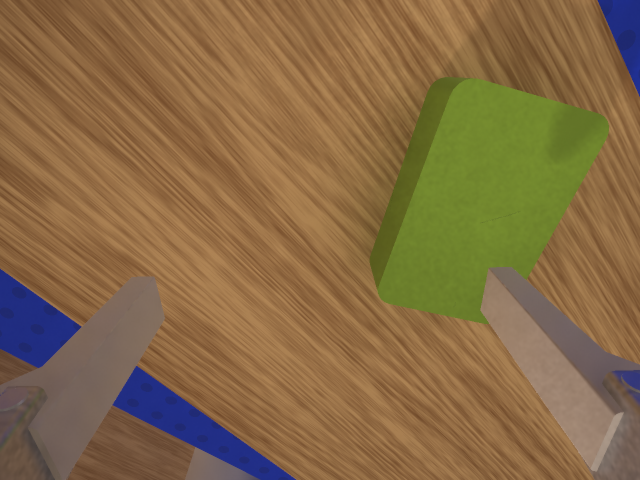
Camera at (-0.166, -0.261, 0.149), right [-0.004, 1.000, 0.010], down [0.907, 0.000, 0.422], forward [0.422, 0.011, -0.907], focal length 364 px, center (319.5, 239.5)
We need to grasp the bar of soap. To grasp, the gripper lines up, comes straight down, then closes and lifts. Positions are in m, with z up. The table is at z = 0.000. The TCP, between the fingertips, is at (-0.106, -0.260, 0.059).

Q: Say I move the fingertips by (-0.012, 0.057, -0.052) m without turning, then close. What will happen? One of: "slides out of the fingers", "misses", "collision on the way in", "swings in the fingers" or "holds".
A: holds
